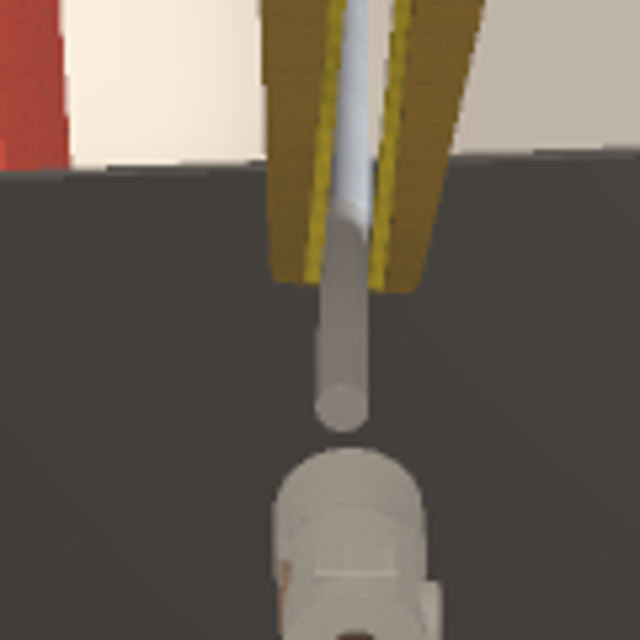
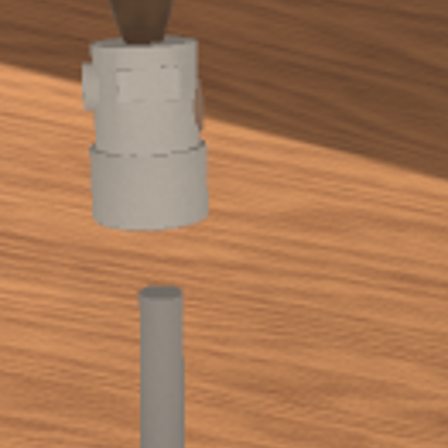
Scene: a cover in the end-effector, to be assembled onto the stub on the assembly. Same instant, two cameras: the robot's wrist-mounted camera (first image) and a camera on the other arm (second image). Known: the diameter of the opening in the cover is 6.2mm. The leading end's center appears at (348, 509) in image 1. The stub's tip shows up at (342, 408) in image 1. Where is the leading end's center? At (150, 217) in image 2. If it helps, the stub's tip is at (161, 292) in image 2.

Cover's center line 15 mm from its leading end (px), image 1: (352, 597)
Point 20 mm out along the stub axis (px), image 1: (341, 507)
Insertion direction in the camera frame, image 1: [0.00, -0.36, 0.93]
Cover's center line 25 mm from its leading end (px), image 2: (142, 30)
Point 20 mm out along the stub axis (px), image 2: (160, 140)
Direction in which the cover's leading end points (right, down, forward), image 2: [0.04, 0.99, 0.14]
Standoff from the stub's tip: 8 mm
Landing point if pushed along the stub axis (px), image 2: (151, 272)
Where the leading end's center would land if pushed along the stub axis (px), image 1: (348, 470)
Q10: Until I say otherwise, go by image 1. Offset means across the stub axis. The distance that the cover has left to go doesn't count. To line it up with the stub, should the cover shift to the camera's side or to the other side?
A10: the camera's side
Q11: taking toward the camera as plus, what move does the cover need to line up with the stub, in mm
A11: +8 mm
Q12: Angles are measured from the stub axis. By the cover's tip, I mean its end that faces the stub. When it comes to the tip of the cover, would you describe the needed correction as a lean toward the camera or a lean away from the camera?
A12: Away
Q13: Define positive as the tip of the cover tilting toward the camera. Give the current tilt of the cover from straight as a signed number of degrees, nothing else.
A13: 3
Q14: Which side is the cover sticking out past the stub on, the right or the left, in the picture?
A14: right
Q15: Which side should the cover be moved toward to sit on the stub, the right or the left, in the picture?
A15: left
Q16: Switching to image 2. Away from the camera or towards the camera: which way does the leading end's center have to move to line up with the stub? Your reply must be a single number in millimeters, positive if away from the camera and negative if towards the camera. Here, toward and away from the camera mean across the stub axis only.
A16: -8
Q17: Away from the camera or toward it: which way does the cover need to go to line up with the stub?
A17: toward
